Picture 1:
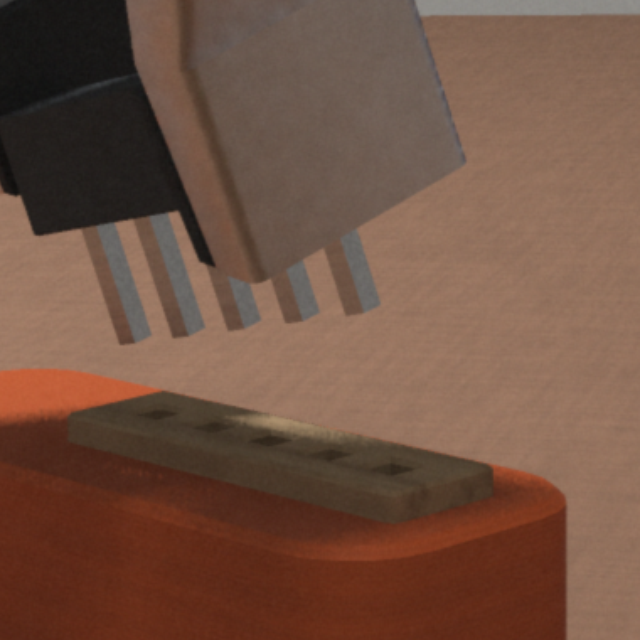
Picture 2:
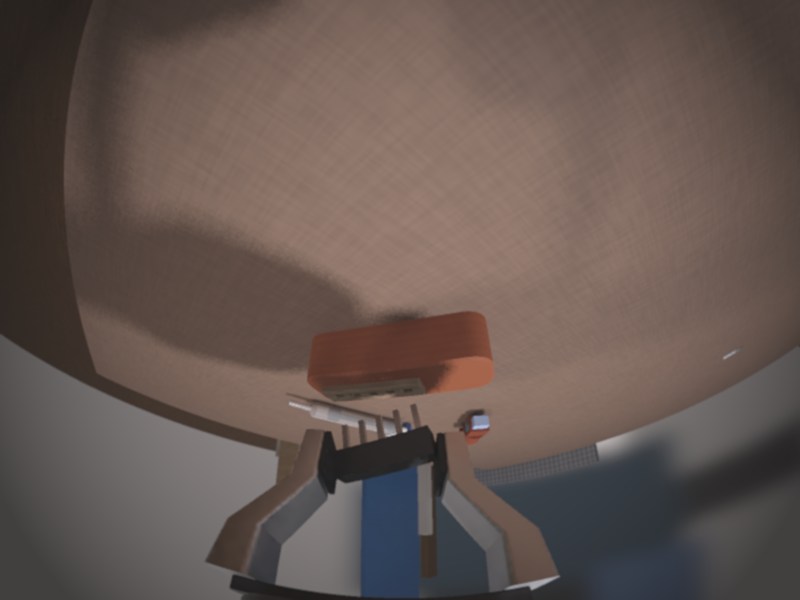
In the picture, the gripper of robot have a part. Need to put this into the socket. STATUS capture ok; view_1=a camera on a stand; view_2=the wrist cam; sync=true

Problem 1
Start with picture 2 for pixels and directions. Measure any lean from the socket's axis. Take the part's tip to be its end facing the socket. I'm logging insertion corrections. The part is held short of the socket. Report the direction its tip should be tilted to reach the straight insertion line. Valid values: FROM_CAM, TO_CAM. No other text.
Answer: TO_CAM

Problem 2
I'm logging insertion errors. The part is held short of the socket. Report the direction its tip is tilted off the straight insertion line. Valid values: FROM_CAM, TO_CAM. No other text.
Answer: FROM_CAM

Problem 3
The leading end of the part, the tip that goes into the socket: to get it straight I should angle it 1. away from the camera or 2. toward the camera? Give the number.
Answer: 2

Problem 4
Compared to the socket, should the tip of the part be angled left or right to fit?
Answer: Right.

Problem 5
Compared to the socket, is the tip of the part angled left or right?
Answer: Left.

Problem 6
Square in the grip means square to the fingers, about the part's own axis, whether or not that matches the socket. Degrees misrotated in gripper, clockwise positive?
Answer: -18.7°

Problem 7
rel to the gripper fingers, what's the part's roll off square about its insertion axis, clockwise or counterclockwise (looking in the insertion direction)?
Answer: counterclockwise

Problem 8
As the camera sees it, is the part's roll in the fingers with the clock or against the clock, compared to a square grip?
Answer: against the clock

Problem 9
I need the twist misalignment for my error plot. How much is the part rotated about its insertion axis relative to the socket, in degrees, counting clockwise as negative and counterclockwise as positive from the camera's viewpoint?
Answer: 2.2°

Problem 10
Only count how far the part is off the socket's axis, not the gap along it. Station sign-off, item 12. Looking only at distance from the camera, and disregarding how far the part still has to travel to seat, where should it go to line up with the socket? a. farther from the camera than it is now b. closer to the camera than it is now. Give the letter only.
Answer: a

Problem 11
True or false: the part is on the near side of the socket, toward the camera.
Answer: True

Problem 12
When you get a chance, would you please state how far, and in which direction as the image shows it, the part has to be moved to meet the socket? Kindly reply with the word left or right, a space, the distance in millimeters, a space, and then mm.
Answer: left 2.9 mm

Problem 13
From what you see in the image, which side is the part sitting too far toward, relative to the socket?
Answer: The right

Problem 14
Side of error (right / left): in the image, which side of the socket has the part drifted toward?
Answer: Right
